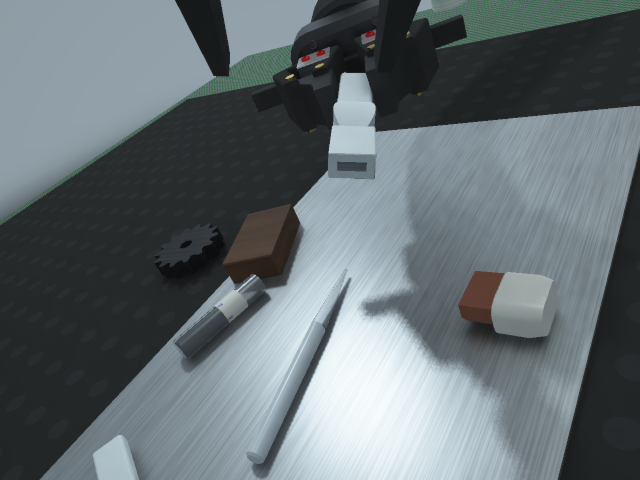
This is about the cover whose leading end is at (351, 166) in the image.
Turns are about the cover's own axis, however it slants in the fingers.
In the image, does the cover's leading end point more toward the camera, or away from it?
toward
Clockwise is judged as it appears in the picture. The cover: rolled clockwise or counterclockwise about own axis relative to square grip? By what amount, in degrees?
21° clockwise
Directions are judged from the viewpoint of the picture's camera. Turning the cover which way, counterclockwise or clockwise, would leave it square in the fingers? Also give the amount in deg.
21° counterclockwise
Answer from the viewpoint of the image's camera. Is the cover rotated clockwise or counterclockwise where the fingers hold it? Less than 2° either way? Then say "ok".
clockwise
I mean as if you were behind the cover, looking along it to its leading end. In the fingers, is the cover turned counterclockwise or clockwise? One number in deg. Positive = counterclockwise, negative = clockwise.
21
